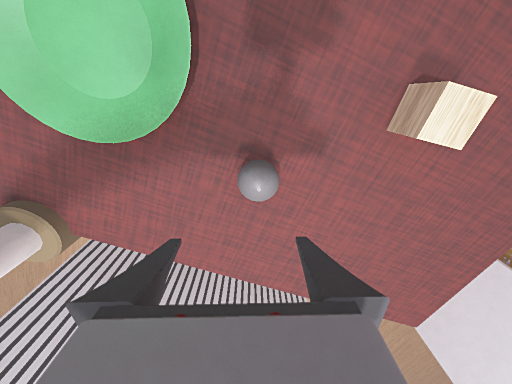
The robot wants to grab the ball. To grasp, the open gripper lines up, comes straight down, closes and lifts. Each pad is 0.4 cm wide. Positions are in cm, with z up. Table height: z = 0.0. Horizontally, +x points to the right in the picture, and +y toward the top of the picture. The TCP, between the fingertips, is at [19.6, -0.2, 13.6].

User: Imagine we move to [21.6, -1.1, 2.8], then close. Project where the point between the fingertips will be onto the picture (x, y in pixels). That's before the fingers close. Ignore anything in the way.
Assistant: [262, 185]

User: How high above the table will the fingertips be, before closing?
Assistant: 2.8 cm

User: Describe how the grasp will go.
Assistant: It's held firmly, and lifts cleanly.
